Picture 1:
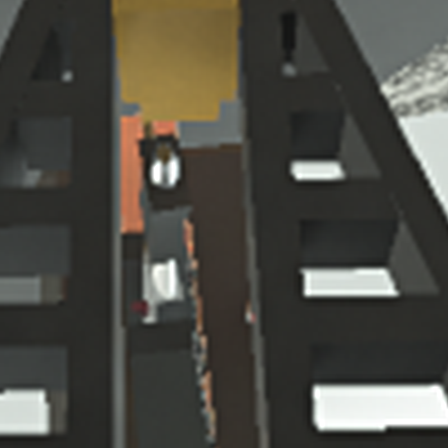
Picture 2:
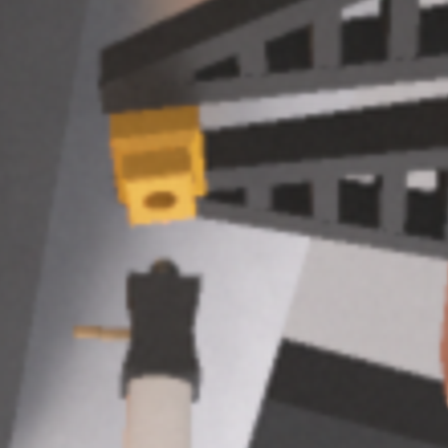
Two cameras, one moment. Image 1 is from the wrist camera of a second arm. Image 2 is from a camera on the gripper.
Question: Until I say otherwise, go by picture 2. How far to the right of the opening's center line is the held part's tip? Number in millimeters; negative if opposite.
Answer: 0.3
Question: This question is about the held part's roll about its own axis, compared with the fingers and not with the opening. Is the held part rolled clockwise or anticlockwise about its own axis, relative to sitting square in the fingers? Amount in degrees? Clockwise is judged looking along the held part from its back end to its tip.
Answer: Can't tell exactly from this view: somewhere between 21° clockwise and 9° anticlockwise. A closer look or another angle would help.
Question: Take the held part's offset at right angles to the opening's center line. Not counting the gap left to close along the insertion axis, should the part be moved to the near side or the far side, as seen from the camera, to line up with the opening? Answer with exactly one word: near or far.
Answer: far
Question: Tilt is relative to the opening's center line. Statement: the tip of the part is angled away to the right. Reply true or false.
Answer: true
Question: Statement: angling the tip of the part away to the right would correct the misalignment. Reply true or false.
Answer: false
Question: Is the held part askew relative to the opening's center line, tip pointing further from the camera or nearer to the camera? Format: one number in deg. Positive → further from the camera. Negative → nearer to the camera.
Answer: 2
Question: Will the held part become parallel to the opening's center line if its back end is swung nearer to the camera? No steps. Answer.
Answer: no
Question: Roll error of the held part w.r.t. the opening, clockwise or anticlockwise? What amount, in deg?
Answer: Can't tell exactly from this view: somewhere between 24° clockwise and 6° anticlockwise. A closer look or another angle would help.
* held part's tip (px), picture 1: [164, 154]
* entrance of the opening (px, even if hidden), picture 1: [178, 83]
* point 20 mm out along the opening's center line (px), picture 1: [181, 172]
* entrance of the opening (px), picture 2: [159, 200]
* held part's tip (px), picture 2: [164, 263]
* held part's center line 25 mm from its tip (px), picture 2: [159, 408]
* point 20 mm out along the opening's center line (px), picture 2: [163, 305]
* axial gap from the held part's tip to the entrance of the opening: 14.5 mm
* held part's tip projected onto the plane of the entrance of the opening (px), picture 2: [161, 189]
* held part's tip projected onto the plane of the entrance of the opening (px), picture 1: [160, 87]
